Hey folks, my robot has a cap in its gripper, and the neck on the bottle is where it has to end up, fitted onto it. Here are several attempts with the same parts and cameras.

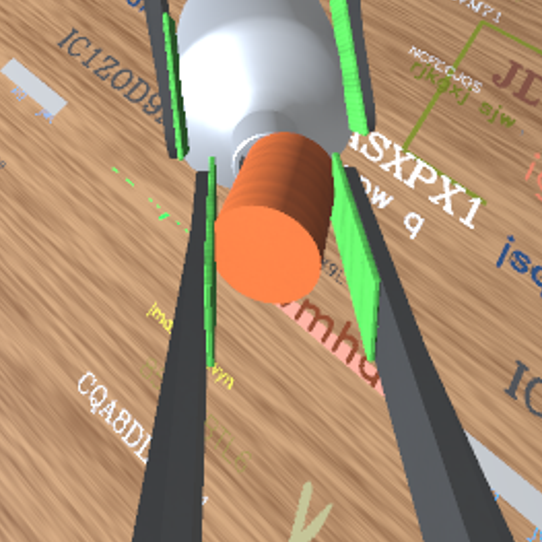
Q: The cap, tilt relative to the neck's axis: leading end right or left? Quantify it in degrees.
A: 17 deg right
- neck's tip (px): [268, 166]
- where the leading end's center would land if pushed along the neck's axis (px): [289, 165]
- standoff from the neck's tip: 3.2 mm

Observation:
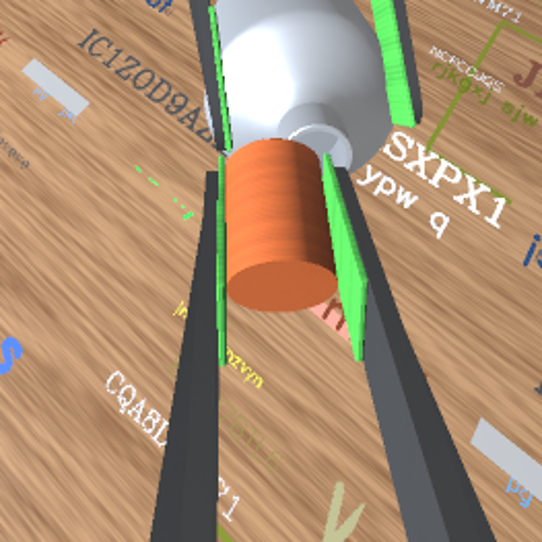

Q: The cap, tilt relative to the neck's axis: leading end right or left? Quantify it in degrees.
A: 4 deg right

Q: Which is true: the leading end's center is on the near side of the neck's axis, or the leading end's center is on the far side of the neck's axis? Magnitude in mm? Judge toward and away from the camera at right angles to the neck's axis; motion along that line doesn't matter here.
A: 2.6 mm to the near side
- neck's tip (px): [317, 157]
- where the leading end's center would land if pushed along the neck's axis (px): [271, 156]
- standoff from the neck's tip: 4.2 mm
